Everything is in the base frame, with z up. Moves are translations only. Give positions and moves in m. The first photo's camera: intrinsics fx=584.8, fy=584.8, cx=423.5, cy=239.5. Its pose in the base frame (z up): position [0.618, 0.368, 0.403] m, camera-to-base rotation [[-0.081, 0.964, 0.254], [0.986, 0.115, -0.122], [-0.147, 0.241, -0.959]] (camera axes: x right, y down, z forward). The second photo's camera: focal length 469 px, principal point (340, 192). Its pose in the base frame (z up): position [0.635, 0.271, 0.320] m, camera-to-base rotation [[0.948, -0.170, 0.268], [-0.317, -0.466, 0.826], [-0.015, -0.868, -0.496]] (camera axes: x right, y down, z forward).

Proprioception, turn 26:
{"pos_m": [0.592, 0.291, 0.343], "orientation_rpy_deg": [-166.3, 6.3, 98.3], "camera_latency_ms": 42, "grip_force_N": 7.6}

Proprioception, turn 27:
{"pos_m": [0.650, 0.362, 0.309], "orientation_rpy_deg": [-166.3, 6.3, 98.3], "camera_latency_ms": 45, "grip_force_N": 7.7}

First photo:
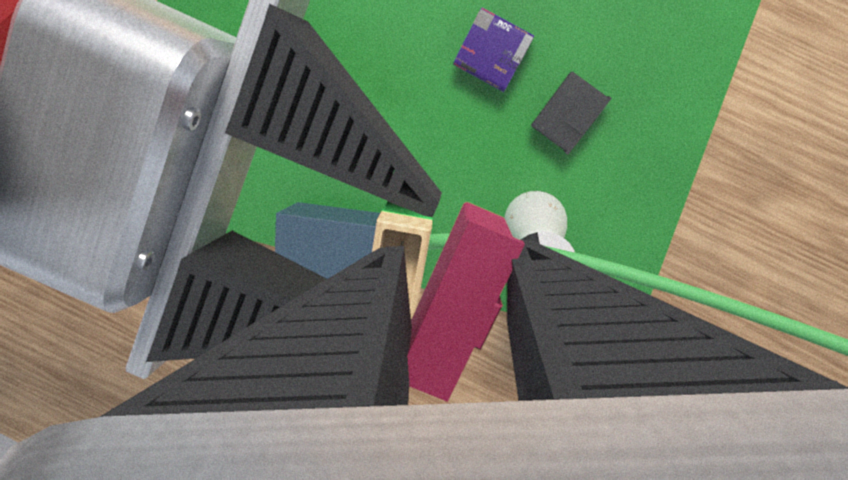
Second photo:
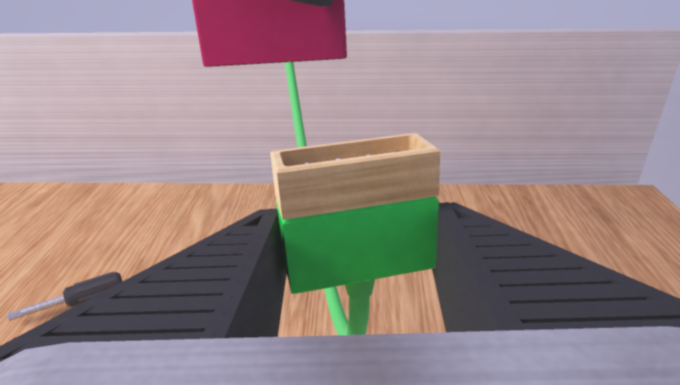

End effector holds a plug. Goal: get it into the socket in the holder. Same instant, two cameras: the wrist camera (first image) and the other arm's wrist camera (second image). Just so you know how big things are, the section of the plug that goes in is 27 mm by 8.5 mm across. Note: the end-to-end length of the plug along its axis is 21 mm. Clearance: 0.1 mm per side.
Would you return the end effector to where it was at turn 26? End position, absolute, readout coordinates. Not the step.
[0.592, 0.291, 0.343]
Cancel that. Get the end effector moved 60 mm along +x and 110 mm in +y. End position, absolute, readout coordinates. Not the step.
[0.710, 0.472, 0.309]
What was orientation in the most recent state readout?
[-166.3, 6.3, 98.3]
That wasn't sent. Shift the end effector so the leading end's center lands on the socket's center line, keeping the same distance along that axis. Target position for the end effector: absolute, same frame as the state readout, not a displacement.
[0.660, 0.349, 0.310]
